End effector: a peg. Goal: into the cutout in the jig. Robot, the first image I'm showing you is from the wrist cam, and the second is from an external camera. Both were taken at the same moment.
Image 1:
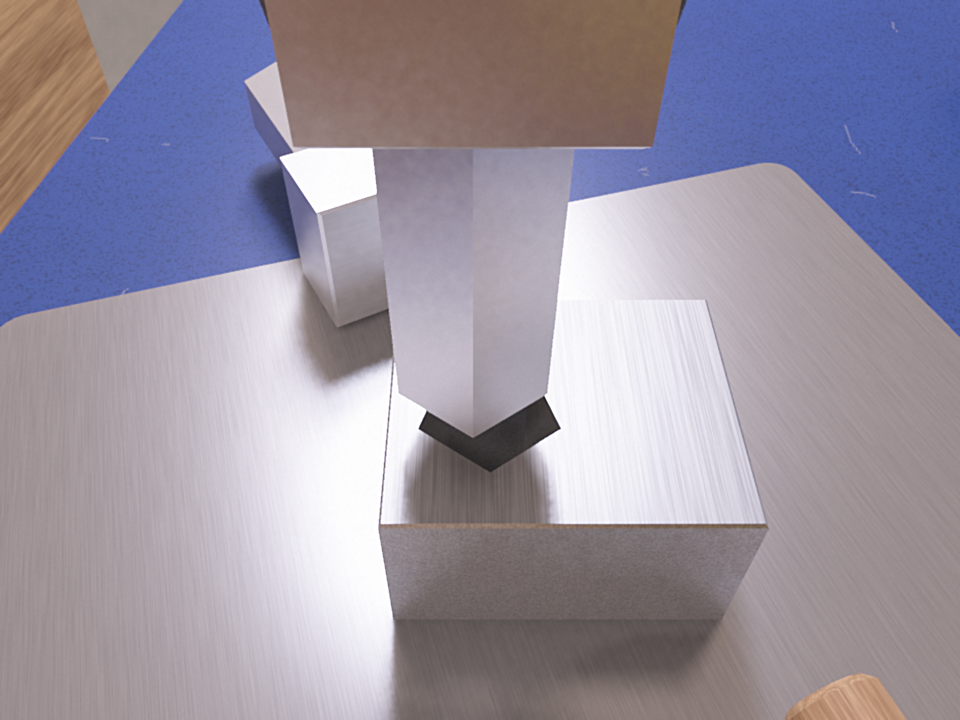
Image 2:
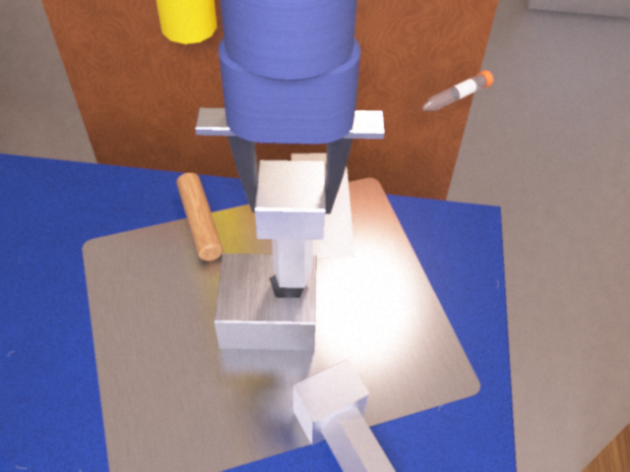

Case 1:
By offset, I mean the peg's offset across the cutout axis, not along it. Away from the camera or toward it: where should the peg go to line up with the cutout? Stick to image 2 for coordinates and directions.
Toward it
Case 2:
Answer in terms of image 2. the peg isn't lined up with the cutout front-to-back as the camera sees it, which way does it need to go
forward, toward the camera
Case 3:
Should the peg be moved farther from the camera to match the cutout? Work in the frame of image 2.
No
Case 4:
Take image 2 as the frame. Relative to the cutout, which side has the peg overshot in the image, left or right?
Right
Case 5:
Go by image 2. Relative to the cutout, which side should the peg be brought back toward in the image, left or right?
Left
